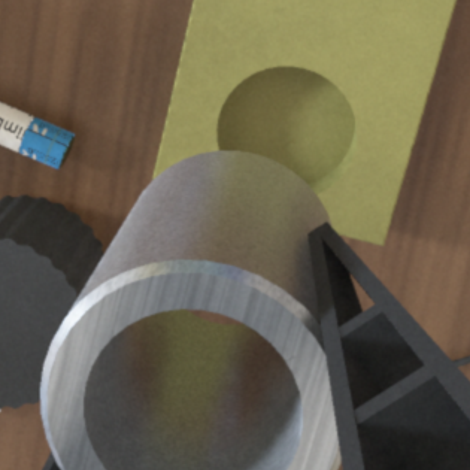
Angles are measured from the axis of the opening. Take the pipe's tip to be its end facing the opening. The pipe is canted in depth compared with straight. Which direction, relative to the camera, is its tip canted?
Away from the camera

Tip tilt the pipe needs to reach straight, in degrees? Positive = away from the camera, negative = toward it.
-3°

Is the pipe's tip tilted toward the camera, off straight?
No.

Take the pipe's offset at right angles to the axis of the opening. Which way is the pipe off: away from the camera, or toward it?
toward

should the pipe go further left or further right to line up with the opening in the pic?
further right

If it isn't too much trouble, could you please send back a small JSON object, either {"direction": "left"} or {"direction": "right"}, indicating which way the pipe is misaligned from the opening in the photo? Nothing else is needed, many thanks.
{"direction": "left"}
